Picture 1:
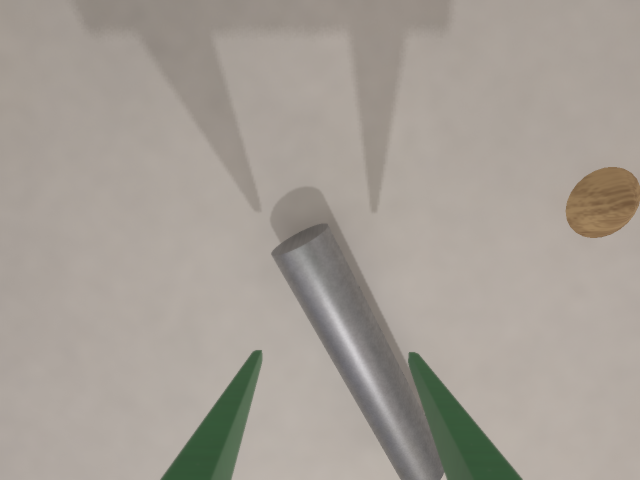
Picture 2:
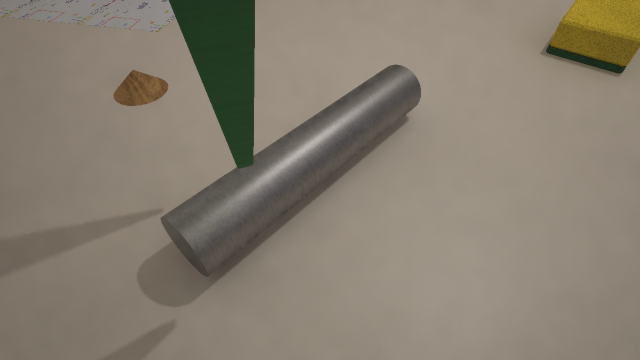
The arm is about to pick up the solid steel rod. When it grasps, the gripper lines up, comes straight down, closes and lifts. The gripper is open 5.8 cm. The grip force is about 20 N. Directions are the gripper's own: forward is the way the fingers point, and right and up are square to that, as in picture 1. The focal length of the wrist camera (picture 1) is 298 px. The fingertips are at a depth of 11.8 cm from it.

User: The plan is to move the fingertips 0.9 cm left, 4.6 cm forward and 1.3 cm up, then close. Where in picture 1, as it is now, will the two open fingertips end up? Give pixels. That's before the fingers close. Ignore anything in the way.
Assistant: [261, 277] and [369, 278]

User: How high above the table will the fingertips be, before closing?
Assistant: 2.3 cm

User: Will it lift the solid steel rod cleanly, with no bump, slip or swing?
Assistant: No
